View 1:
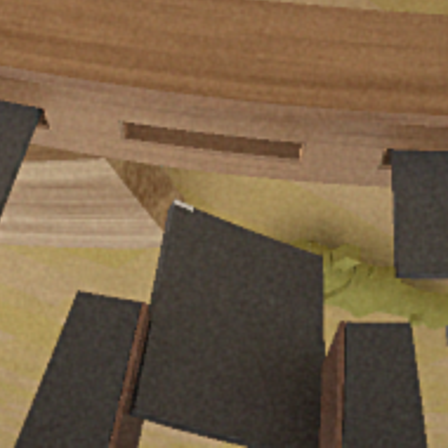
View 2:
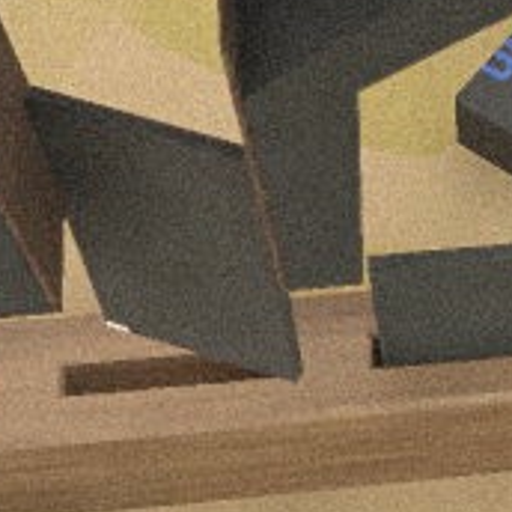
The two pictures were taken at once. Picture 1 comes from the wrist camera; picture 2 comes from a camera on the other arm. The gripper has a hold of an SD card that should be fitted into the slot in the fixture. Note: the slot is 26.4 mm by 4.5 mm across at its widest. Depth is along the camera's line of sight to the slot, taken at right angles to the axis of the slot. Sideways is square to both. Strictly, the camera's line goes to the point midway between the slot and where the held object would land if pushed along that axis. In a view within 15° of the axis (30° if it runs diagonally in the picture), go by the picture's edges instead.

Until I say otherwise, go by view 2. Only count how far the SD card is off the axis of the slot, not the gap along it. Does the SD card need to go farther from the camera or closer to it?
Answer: Farther from the camera, by 7 mm.
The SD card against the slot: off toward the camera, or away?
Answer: toward the camera
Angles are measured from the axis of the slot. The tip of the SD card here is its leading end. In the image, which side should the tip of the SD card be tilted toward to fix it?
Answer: Right
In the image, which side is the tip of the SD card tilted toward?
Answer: Left
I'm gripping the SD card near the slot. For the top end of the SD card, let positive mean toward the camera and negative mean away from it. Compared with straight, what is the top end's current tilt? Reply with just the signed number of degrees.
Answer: -8
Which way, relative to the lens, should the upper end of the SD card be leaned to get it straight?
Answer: Toward the lens
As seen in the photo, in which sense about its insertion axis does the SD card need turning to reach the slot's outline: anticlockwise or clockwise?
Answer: anticlockwise
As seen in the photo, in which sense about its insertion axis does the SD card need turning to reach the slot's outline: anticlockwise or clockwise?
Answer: anticlockwise
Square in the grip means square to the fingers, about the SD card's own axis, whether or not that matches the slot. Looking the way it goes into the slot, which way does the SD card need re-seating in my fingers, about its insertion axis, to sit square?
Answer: Counterclockwise
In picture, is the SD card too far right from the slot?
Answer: Yes
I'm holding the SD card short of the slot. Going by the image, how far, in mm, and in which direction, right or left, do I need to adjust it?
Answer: 5 mm, left
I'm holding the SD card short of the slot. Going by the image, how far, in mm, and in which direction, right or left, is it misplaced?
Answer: 5 mm, right
